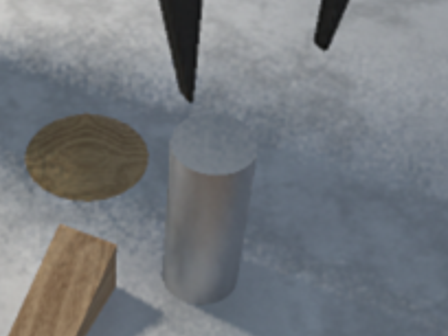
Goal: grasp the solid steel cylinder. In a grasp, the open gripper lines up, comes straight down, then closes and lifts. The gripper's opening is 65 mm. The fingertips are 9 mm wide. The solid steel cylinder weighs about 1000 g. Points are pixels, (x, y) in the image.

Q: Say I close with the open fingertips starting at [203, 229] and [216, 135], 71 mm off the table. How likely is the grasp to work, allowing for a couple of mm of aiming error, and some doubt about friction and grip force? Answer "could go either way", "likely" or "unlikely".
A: likely
